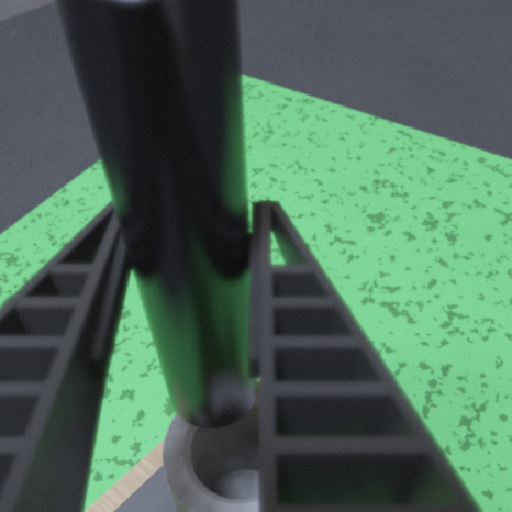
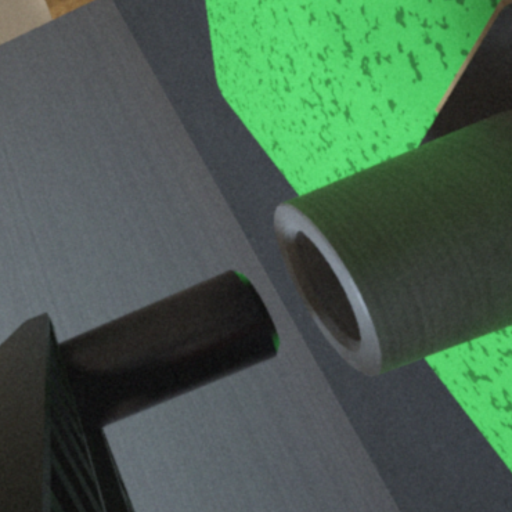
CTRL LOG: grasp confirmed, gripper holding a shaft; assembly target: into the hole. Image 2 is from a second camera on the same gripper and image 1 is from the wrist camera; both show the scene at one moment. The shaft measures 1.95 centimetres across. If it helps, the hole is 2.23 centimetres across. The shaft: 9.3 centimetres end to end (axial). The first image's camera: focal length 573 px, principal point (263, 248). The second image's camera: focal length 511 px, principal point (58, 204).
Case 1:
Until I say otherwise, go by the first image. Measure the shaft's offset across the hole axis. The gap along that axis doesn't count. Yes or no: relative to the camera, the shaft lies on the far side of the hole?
Yes
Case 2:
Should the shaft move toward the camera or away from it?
toward
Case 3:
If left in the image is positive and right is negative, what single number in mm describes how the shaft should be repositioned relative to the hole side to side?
-4.1 mm
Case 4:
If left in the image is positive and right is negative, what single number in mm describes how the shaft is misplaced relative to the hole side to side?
+4.1 mm
